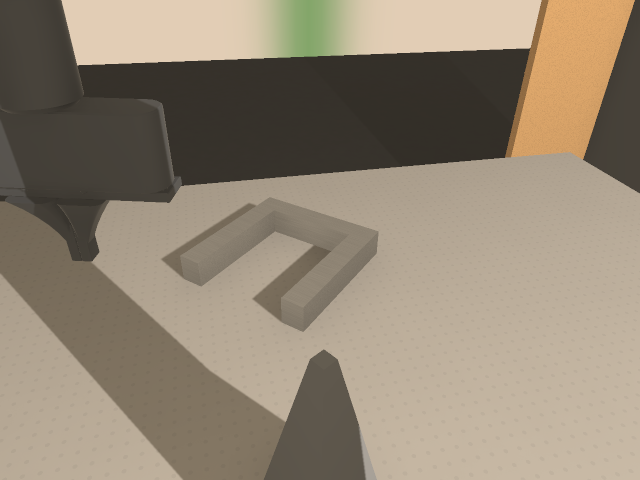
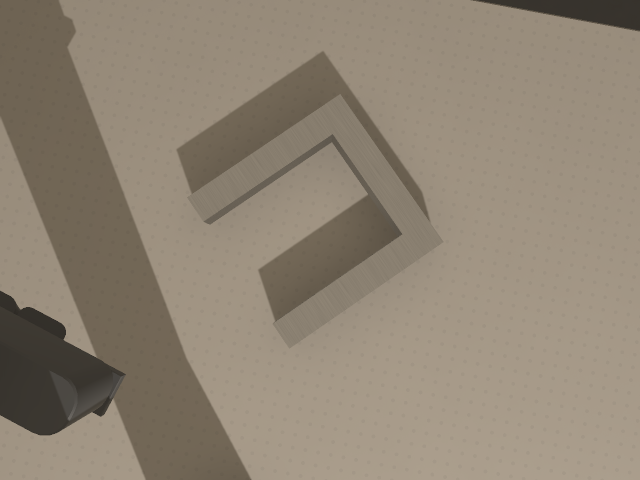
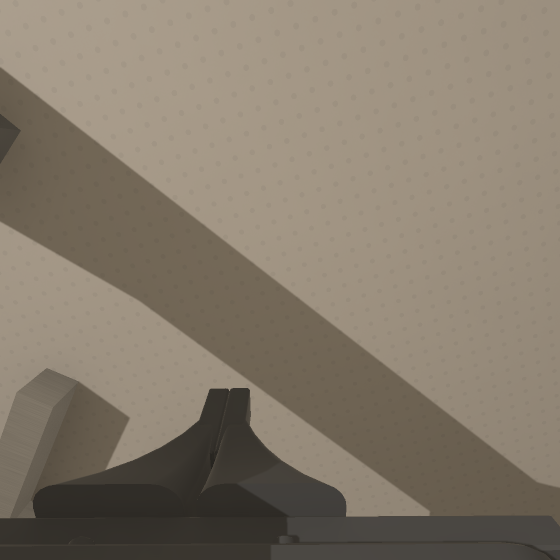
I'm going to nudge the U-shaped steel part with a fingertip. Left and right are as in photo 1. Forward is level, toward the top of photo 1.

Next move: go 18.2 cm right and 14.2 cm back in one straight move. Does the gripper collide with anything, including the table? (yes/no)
yes
